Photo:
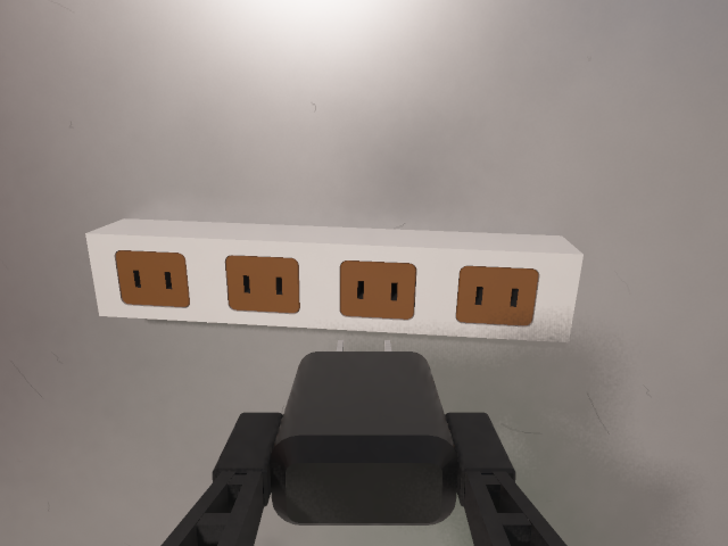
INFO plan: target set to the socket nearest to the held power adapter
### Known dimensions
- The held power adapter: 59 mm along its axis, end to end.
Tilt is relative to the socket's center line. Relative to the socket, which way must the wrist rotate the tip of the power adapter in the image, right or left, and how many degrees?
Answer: Right, 4.4 degrees
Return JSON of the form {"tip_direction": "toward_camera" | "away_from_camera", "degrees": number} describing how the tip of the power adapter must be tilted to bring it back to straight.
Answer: {"tip_direction": "toward_camera", "degrees": 6.3}
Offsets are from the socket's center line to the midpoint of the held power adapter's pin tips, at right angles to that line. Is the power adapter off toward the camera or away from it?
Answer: toward
